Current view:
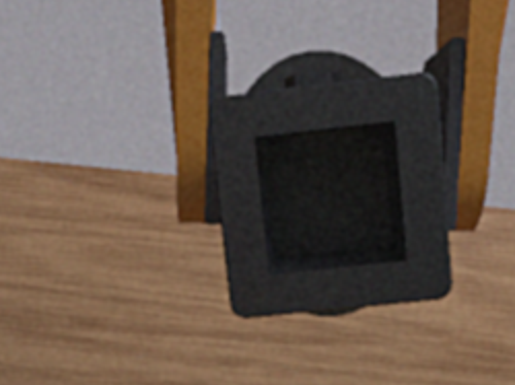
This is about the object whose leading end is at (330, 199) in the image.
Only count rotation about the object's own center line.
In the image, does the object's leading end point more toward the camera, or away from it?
Toward
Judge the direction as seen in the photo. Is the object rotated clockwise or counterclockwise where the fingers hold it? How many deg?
Counterclockwise, 8°
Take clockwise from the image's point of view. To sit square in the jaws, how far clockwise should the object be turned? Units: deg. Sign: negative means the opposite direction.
+8
